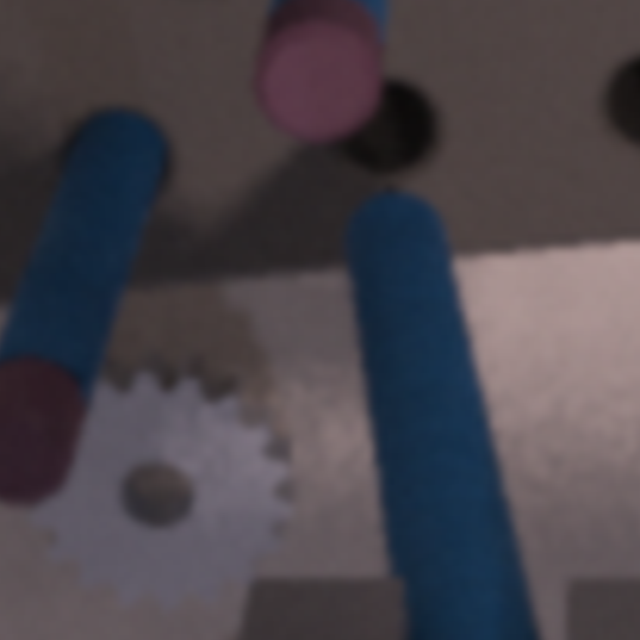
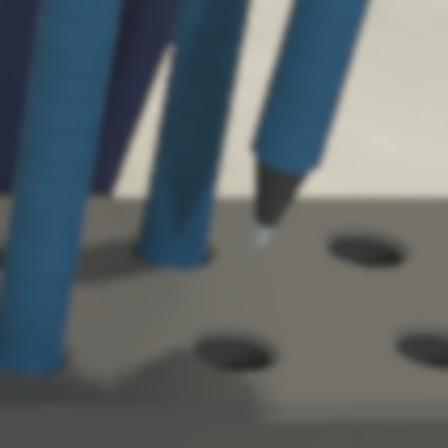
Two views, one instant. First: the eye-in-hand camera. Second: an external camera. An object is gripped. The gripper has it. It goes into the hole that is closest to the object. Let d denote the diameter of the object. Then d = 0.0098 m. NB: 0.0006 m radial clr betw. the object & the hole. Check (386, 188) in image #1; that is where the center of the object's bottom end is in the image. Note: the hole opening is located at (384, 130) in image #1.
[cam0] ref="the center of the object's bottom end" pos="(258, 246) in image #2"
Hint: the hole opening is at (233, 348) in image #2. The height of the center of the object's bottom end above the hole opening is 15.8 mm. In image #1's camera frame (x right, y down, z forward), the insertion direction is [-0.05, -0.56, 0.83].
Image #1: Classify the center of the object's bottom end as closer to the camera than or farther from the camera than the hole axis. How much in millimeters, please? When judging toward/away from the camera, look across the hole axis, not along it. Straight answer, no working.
0.4 mm farther
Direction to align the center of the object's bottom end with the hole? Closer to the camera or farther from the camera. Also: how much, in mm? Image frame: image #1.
0.4 mm closer
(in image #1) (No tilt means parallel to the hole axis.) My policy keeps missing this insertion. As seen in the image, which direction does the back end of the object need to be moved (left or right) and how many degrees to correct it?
Left, 5 degrees
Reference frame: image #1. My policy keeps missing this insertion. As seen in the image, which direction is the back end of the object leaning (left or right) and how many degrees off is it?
Right, 5 degrees
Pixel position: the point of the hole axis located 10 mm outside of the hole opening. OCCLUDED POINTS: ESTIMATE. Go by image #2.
(246, 283)
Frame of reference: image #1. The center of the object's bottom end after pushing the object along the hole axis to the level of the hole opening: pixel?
(390, 133)
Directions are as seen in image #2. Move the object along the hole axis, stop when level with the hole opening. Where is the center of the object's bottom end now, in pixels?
(238, 350)
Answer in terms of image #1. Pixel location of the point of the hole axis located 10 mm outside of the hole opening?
(382, 163)
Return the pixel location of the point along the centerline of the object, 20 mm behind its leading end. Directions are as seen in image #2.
(299, 109)
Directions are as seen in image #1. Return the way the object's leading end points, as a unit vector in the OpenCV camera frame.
[-0.15, -0.55, 0.82]
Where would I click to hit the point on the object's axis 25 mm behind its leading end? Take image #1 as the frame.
(404, 288)
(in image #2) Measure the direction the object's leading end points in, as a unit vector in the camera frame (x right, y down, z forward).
[-0.19, 0.82, 0.54]
